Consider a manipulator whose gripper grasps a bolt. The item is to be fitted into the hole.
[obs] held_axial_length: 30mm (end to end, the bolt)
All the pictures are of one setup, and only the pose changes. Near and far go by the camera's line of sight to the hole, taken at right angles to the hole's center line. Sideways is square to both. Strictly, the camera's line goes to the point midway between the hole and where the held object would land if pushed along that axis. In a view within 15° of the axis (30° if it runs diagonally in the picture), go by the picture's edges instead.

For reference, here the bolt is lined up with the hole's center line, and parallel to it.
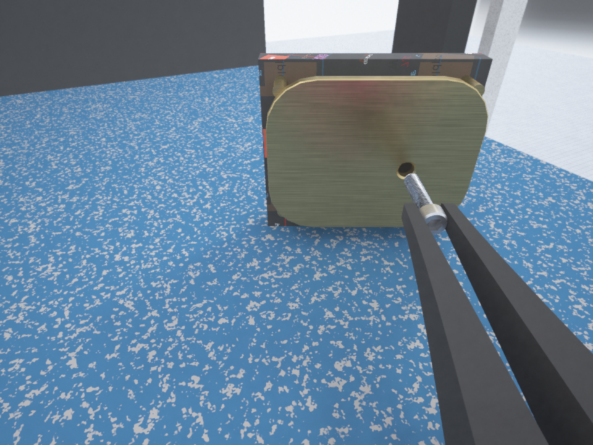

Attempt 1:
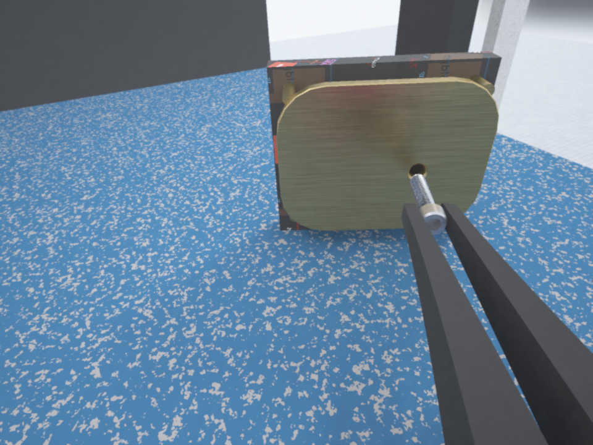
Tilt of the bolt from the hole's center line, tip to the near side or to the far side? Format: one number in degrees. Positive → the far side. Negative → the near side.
4

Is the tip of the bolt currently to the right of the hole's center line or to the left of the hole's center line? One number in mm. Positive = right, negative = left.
-1.6

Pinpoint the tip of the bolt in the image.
[417, 180]

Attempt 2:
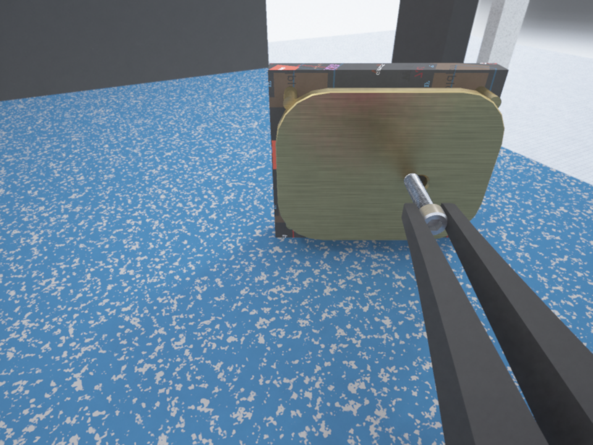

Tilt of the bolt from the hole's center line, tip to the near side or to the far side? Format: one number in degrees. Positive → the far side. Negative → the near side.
0

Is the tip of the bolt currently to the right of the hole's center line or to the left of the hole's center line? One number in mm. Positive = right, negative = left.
-2.1

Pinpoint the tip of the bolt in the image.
[411, 179]

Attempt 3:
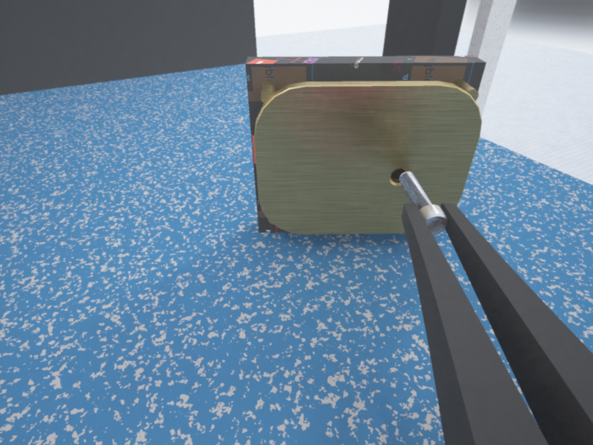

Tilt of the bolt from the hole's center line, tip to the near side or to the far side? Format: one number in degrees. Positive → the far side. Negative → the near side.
-3

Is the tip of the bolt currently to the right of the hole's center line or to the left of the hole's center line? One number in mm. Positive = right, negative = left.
2.2

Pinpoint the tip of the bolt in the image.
[406, 177]

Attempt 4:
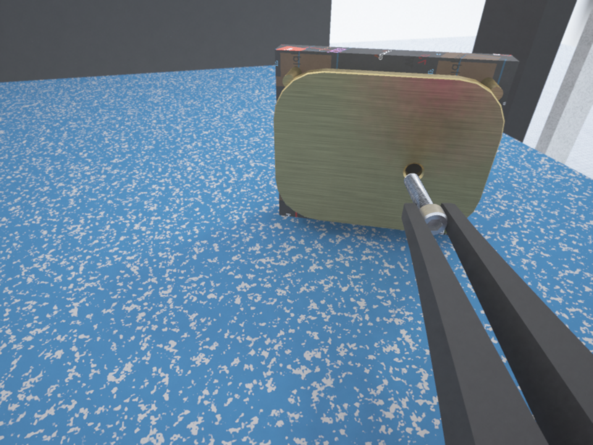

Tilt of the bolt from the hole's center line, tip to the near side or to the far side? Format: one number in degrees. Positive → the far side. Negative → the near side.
-3

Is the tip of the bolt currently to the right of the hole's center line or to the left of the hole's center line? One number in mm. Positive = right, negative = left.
-1.3

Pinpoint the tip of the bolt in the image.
[411, 179]
